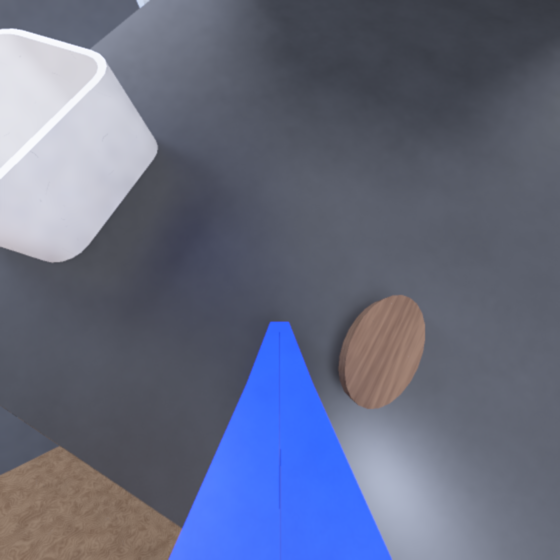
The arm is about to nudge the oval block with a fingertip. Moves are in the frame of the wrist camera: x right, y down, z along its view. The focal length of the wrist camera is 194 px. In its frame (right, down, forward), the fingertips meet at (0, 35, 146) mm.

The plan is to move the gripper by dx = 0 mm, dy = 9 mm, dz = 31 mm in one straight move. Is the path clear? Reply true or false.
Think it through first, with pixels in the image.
Path of the gripper's tip: (279, 326) to (279, 327)
Height above the table: 8 mm to -24 mm
After 7 mm, a finger hits the table at (279, 330).
Answer: false
